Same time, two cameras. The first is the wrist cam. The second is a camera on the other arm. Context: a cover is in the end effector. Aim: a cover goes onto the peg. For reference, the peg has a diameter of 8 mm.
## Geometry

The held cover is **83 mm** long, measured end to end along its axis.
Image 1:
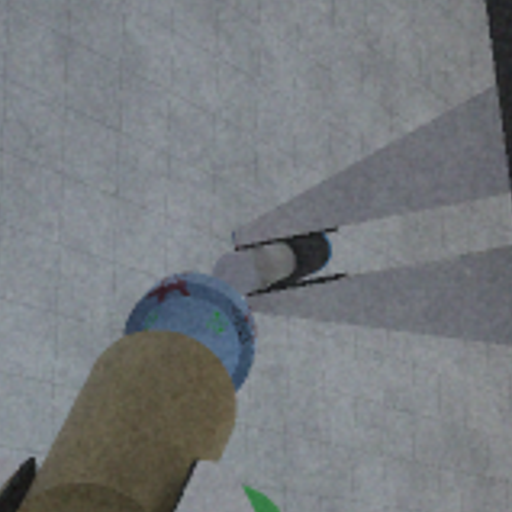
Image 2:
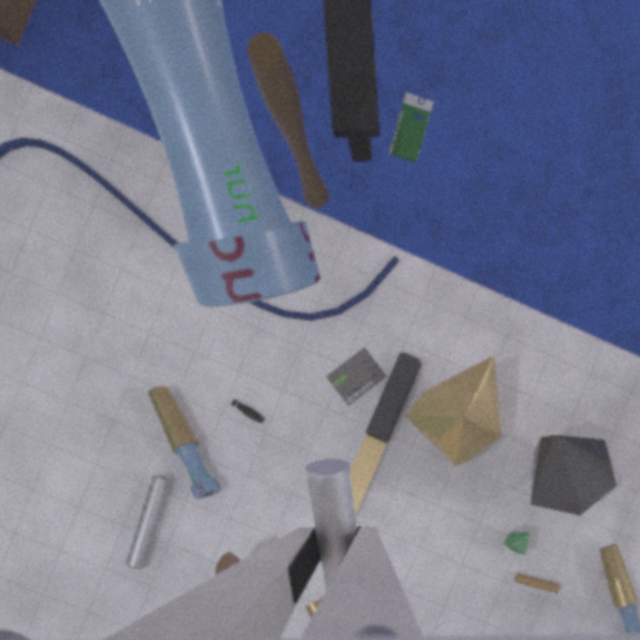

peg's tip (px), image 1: (234, 275)
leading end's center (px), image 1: (194, 335)
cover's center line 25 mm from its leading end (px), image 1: (173, 378)
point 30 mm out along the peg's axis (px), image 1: (196, 287)
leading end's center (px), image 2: (261, 291)
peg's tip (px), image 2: (327, 466)
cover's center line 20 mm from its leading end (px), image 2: (207, 133)
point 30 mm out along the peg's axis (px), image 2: (300, 286)
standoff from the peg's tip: 29 mm
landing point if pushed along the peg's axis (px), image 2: (292, 462)
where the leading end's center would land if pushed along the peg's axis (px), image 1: (231, 316)
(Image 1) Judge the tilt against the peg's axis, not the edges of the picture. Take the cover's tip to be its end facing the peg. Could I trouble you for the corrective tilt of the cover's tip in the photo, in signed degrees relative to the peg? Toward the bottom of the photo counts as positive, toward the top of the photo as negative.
+7°
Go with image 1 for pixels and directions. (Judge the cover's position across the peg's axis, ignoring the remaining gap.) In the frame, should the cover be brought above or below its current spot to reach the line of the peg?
Above
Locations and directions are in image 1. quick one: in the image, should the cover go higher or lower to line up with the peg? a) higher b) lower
a
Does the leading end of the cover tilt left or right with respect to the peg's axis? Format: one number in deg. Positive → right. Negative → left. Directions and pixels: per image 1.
-6
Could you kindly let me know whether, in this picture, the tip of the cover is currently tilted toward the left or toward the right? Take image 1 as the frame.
The tip is tilted toward the left.
